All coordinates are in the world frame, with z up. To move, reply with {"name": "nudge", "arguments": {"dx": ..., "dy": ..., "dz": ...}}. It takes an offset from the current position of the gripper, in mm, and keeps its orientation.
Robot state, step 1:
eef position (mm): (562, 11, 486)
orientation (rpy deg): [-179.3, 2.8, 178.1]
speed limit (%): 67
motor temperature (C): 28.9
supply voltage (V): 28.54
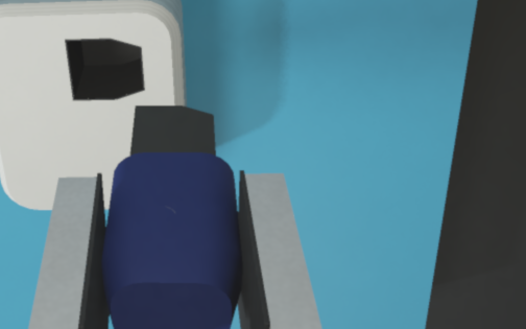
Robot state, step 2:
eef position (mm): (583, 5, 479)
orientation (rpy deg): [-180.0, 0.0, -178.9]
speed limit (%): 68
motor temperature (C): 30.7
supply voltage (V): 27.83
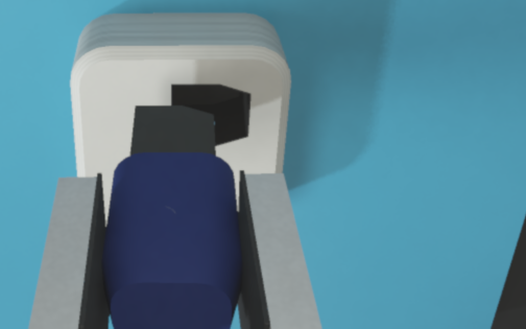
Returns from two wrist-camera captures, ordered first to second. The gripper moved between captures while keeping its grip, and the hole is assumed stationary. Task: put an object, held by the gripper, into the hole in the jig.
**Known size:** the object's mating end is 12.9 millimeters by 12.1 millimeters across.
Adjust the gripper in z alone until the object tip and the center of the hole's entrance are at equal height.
{"name": "nudge", "arguments": {"dx": 0, "dy": 0, "dz": -7}}
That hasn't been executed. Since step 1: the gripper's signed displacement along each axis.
(21, -6, -7)
